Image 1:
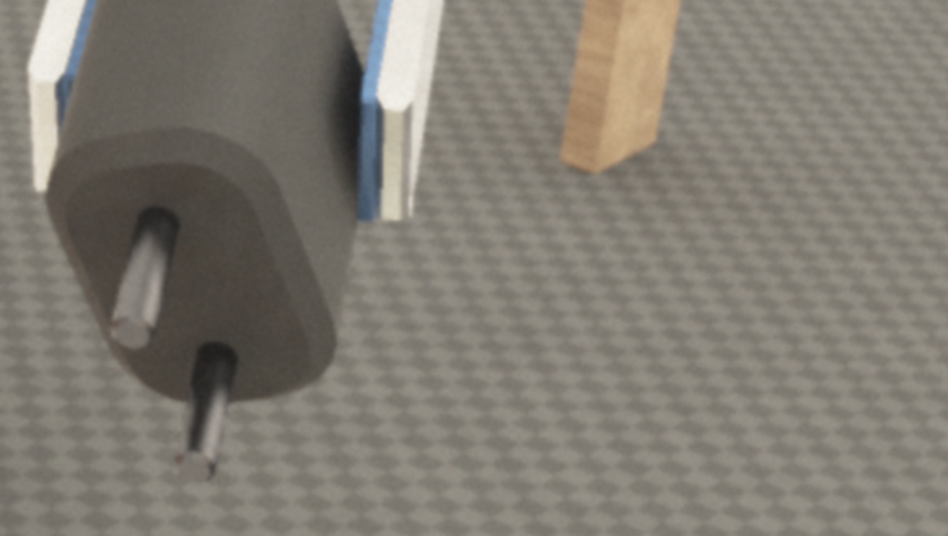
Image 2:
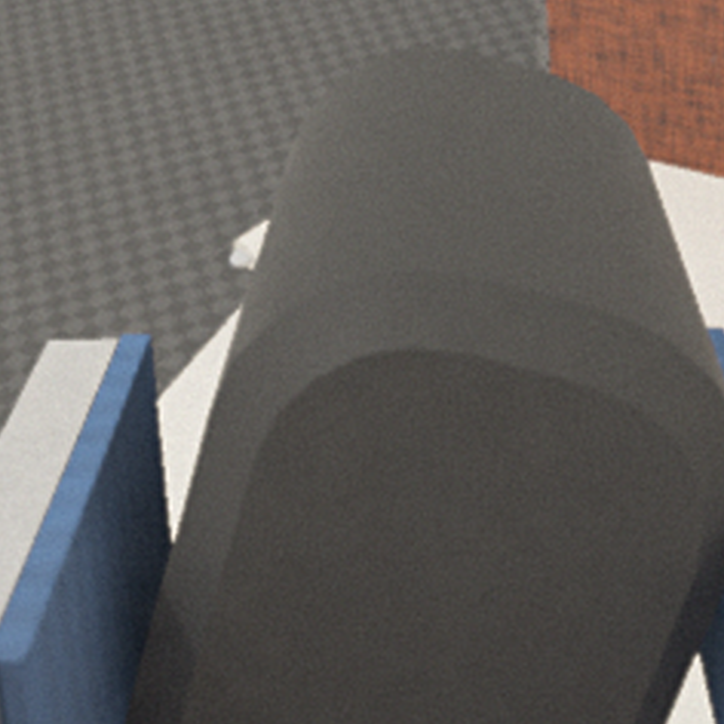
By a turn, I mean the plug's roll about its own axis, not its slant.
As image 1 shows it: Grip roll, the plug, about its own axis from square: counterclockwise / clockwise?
counterclockwise
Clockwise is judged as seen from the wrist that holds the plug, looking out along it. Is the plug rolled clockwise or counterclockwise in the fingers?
clockwise
